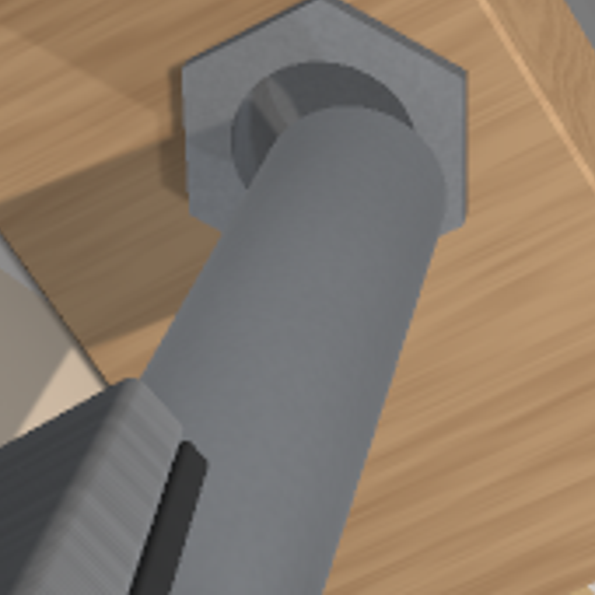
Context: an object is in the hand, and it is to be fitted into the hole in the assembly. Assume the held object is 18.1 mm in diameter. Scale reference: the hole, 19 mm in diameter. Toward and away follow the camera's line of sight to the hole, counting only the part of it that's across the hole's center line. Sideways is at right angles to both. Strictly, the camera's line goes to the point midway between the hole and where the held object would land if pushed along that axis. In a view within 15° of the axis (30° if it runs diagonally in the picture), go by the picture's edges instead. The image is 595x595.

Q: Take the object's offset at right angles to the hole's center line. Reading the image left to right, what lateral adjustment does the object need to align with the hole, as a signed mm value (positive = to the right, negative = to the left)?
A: -4 mm
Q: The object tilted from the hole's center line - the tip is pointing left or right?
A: Right
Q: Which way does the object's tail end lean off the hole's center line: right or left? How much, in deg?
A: Left, 2.4°
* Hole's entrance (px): (324, 147)
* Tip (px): (354, 192)
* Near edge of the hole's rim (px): (354, 68)
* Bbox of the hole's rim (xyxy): [230, 61, 417, 231]
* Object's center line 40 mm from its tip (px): (229, 473)
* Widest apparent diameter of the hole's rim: 189 px
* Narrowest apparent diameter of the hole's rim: 167 px
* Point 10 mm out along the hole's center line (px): (302, 200)
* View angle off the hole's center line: 31.1°
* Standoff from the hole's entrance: 7 mm
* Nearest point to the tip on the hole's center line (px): (309, 184)
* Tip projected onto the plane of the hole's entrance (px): (367, 155)
